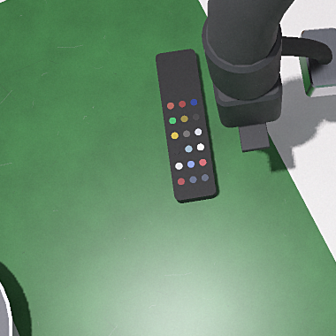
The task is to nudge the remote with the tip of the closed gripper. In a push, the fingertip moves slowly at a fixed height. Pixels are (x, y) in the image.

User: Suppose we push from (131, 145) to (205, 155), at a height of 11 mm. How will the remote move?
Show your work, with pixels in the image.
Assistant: In the image, it goes mostly right.
The center of mass is at (186, 125).
The push's line passes below the center of mass.
Pushing right, below the center of mass, turns it counterclockwise.
Answer: It slides, and turns counterclockwise by about 25° (seen from above).
